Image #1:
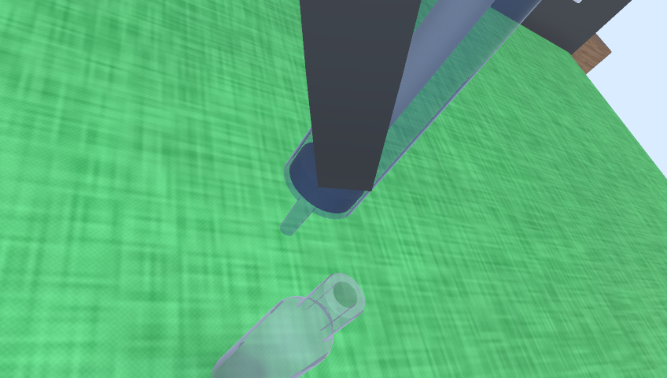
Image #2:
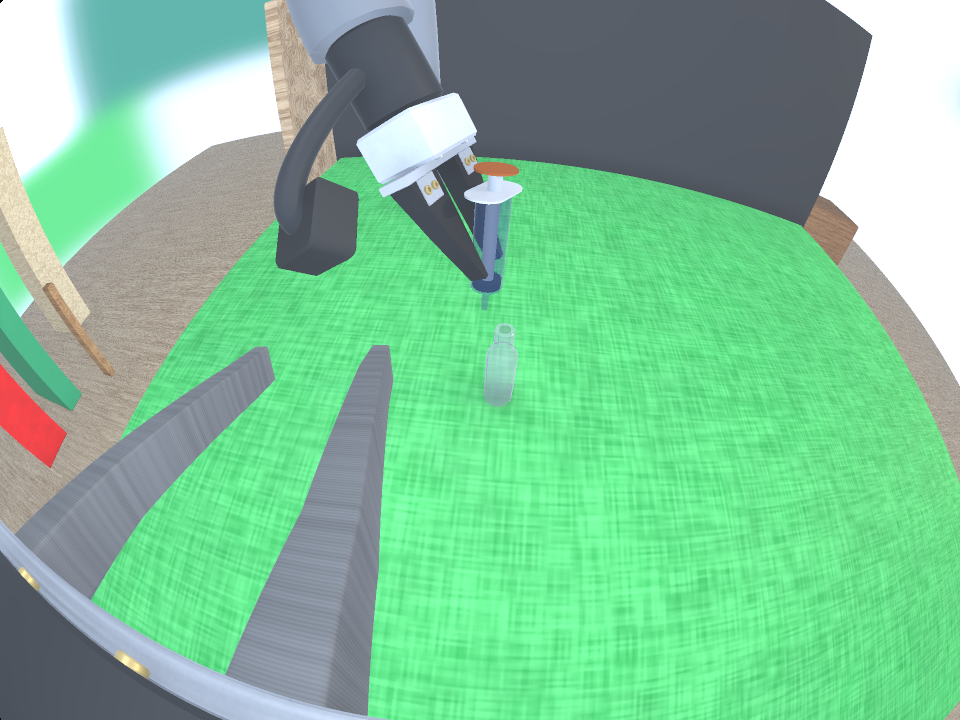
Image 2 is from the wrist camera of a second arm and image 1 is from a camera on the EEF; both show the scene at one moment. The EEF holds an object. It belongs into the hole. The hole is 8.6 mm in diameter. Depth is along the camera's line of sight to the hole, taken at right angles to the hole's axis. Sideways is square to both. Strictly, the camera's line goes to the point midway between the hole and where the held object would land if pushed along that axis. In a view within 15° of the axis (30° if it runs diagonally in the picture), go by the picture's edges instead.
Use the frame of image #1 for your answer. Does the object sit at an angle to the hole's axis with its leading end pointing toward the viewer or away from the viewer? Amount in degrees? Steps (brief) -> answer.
If it were straight, the object would be seen about 43° from end-on
It's seen about 47° from end-on
Its tail end leans 47 - 43 = 4° away from the viewer, so its leading end points toward the viewer
=> 4° toward
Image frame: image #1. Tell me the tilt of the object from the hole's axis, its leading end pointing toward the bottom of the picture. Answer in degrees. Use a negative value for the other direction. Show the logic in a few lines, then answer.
Leading end at x=286, y=229
50 mm back along its center line: x=380, y=109
If it were straight, that would be at x=381, y=119
The difference has a component of 9.2 px toward the top of the picture
At about 4.13 px/mm, that's 9.2 / 4.13 = 2.2 mm
Its tail end leans asin(2.2 / 50) = 3° that way, so its leading end points toward the bottom of the picture
=> 3
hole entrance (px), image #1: x=345, y=294
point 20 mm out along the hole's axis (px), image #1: x=384, y=262
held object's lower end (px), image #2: x=484, y=308
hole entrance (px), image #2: x=505, y=329
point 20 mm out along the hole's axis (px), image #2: x=507, y=308
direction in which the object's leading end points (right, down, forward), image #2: [-0.07, 0.70, 0.71]
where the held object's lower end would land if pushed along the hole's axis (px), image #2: x=484, y=308
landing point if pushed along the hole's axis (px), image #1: x=286, y=229
